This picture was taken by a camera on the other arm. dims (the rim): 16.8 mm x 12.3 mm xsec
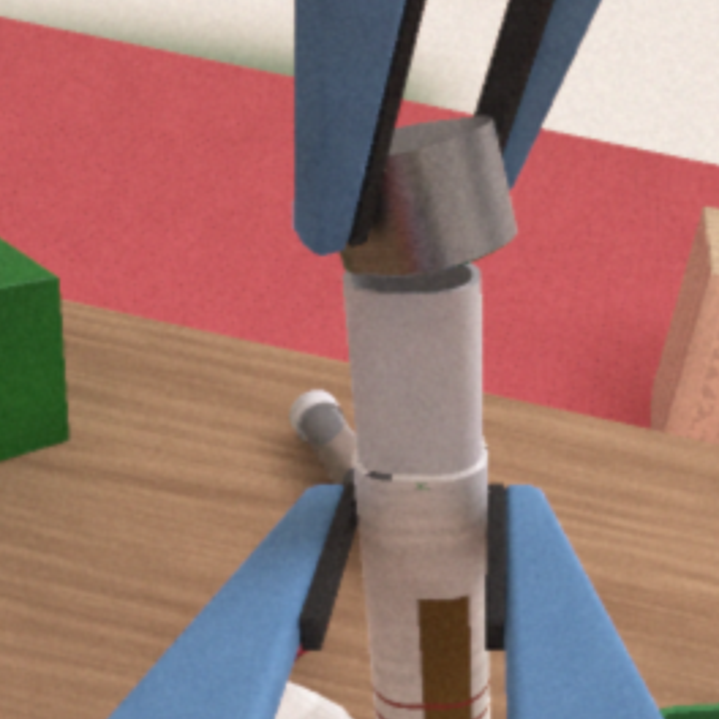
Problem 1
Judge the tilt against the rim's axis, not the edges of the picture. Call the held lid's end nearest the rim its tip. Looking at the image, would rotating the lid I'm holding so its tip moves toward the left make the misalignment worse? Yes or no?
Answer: No
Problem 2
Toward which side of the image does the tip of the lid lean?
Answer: Right
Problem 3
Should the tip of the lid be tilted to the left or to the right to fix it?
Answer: The tip should be tilted to the left.
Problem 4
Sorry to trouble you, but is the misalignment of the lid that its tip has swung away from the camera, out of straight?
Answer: No
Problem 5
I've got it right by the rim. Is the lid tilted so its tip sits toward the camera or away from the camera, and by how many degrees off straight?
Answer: Tip toward the camera, 5°
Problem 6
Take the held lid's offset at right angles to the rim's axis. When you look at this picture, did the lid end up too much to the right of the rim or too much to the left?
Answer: right
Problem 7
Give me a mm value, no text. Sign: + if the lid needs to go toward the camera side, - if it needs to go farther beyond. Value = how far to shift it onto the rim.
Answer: -3.7
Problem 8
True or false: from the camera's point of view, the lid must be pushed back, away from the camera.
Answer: True
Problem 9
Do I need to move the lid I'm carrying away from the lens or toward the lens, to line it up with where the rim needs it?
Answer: I need to move it away from the lens.
